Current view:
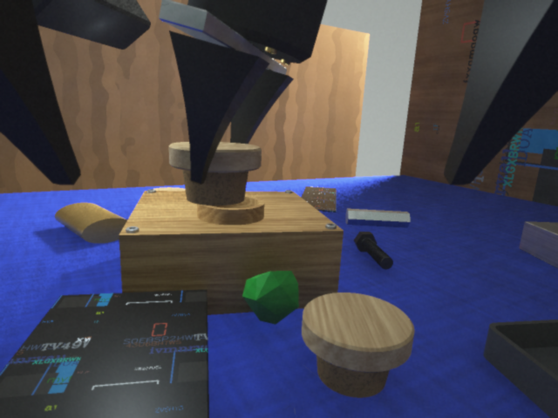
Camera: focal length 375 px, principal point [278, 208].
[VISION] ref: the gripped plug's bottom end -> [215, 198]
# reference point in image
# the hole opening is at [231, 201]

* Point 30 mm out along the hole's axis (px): [232, 151]
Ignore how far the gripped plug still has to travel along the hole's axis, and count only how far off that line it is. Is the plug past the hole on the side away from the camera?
No
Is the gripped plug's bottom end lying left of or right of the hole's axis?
Left
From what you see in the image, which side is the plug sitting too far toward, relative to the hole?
The left
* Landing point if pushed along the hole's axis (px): [215, 214]
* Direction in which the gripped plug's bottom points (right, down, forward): [-0.05, 0.97, 0.25]
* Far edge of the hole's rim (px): [230, 195]
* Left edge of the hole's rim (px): [203, 200]
